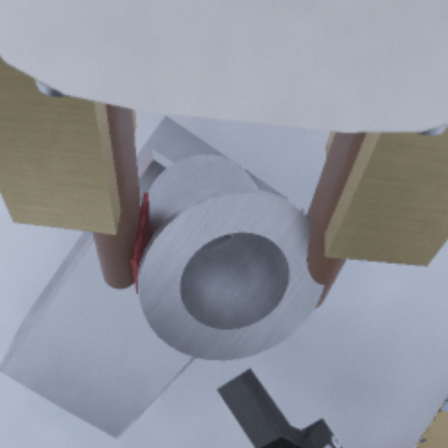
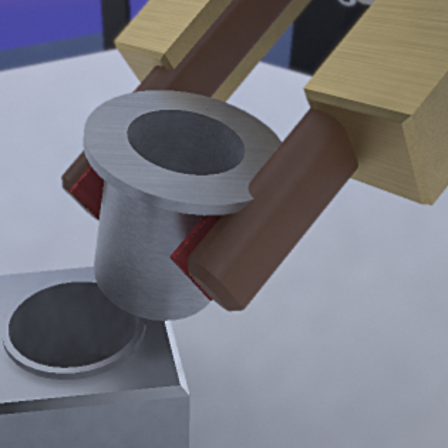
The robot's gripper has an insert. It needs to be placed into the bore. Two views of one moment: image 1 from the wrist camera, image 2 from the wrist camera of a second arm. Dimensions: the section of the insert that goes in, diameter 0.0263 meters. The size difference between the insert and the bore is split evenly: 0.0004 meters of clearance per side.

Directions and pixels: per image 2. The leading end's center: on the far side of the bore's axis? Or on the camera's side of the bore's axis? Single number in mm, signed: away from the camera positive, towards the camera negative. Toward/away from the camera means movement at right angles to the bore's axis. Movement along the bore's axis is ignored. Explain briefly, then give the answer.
Image 2: leading end at (154, 272), bore at (73, 320)
Image 1: leading end at (202, 209), bore at (182, 266)
Let g be the gap along the axis, d the offset away from image 2's camera, and s the offset to the right in image 2
s ≈ 17.8 mm
In image 2 it looks 7.8 mm out along the axis: 0.77 g + 0.63 d - 0.06 s = 7.8
In image 1 it looks 2.1 mm across the axis (right is positive): -0.88 d + 0.47 s = 2.1
Solving: g = 5.7 mm, d = 7.1 mm
Answer: +7.1
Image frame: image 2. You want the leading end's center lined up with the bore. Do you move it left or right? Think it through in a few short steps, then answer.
Leading end at (154, 272), bore at (73, 320)
Gap along the axis ≈ 5.7 mm
Pushed straight in, it lands at (155, 293)
Its miss has a component of 83.7 px right
Scale that way ≈ 4.69 px/mm
Offset = 83.7 / 4.69 = 17.8 mm
Answer: Left
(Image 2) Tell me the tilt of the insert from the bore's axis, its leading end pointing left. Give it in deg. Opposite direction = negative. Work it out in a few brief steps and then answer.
Leading end at (154, 272)
30 mm back along its center line: (182, 153)
If it were straight, that would be at (151, 138)
The difference has a component of 26.9 px right
At about 5.54 px/mm, that's 26.9 / 5.54 = 4.9 mm
Its rear end leans asin(4.9 / 30) = 9° that way, so its leading end points left
Answer: +9
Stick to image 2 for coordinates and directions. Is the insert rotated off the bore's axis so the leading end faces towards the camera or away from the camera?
Away
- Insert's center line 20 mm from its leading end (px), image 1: (220, 250)
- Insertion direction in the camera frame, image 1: [0.12, -0.41, 0.90]
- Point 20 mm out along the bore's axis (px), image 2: (63, 238)
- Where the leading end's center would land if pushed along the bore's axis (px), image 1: (203, 198)
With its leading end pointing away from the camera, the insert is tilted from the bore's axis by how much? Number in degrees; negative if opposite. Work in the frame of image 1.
+3
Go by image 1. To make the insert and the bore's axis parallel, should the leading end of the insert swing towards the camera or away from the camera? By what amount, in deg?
3° towards
